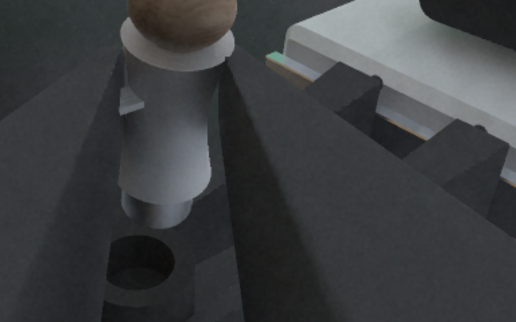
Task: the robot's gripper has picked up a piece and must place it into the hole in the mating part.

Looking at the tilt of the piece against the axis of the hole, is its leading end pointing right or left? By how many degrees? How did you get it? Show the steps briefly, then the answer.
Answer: Leading end at (156, 203)
30 mm back along its center line: (171, 81)
If it were straight, that would be at (154, 71)
The difference has a component of 16.9 px right
At about 5.81 px/mm, that's 16.9 / 5.81 = 2.9 mm
Its tail end leans asin(2.9 / 30) = 6° that way, so its leading end points left
=> Left, 6°
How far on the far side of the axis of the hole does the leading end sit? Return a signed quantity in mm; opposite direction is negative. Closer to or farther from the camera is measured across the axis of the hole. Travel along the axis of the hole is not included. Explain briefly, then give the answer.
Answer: Leading end at (156, 203), hole at (136, 261)
Gap along the axis ≈ 16.6 mm
Pushed straight in, it lands at (156, 265)
Its miss has a component of 4.6 px to the near side
Scale that way ≈ 3.57 px/mm
Offset = 4.6 / 3.57 = 1.3 mm
=> -1.3
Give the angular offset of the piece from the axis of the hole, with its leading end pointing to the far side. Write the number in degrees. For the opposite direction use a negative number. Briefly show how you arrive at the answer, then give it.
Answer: Leading end at (156, 203)
30 mm back along its center line: (171, 81)
If it were straight, that would be at (154, 71)
The difference has a component of 8.8 px to the near side
At about 3.11 px/mm, that's 8.8 / 3.11 = 2.8 mm
Its tail end leans asin(2.8 / 30) = 5° that way, so its leading end points to the far side
=> 5
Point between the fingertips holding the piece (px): (171, 84)
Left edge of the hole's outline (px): (98, 262)
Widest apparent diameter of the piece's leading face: 67 px
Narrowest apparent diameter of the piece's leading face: 49 px
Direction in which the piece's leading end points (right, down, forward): [-0.09, 0.79, 0.60]
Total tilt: 8°
